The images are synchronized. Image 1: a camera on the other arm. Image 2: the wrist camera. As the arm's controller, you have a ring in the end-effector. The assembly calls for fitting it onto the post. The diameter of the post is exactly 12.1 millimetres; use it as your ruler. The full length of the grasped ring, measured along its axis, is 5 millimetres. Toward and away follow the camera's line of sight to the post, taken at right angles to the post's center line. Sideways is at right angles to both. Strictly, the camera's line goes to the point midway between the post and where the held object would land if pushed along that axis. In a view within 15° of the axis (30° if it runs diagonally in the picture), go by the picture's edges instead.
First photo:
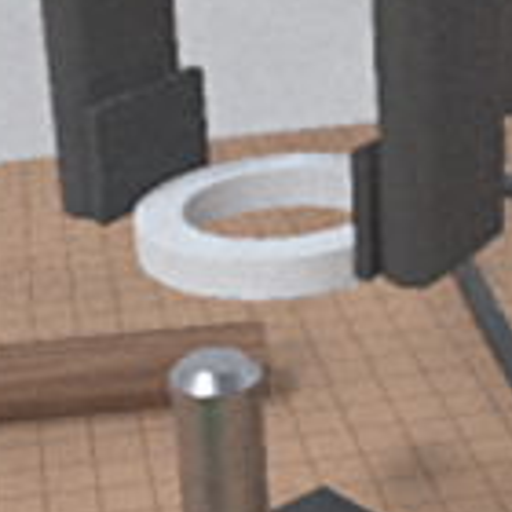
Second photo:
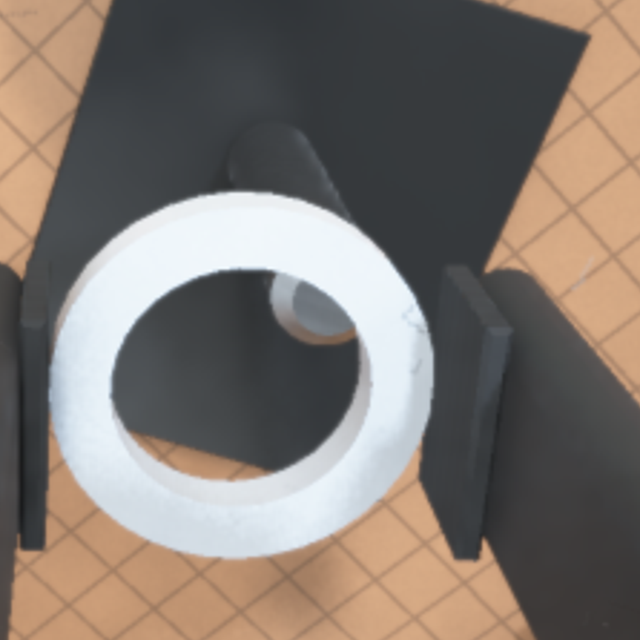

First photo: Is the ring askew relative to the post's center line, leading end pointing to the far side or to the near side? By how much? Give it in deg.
far side, 0.4°

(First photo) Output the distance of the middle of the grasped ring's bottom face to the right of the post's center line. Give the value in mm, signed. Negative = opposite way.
9.4

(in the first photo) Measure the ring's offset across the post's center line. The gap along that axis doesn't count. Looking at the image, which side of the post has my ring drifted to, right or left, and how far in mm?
Right, 9.4 mm

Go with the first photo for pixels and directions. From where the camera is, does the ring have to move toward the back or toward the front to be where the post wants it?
back
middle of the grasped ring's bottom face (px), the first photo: (282, 241)
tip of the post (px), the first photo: (214, 360)
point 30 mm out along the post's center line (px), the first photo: (198, 139)
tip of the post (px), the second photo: (330, 300)
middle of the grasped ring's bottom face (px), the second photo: (233, 369)
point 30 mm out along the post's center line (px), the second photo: (387, 430)
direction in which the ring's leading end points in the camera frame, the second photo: [0.02, -0.35, 0.94]
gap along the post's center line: 19.1 mm
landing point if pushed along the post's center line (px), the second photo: (216, 294)
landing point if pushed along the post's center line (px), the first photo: (290, 382)
